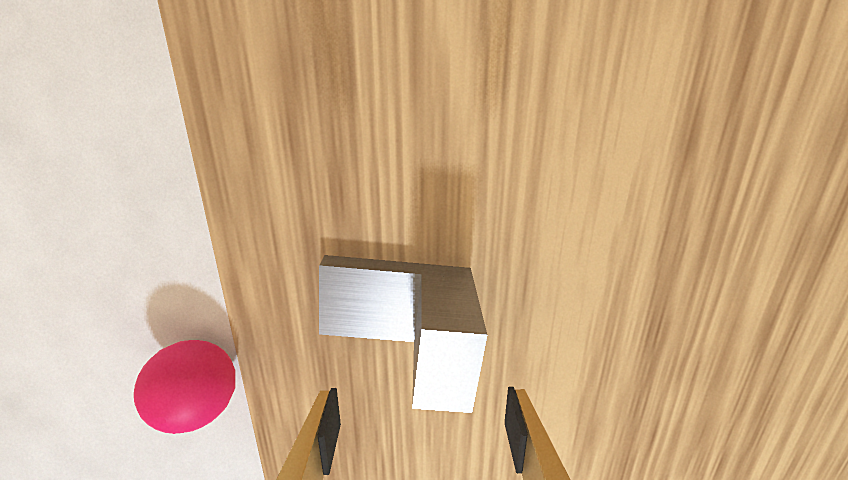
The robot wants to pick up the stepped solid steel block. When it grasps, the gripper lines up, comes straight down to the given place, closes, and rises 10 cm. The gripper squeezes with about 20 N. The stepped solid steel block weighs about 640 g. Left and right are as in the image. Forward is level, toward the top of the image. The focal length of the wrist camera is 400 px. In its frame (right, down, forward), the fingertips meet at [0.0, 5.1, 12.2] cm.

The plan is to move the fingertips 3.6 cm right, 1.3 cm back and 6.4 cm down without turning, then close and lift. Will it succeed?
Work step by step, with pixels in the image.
Open fingertips: [443, 321] and [553, 320]
Their height above the table: 2.8 cm
Way in: a finger hits the stepped solid steel block at [445, 376].
Answer: No.

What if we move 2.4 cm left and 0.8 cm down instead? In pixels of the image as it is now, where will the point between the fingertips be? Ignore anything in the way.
[347, 386]

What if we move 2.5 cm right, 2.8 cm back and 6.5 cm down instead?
[474, 344]

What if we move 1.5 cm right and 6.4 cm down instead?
[456, 296]

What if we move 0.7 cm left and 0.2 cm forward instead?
[398, 401]

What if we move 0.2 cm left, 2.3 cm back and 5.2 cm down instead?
[417, 354]

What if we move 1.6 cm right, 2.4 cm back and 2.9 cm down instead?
[462, 394]

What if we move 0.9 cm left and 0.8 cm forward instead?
[392, 384]
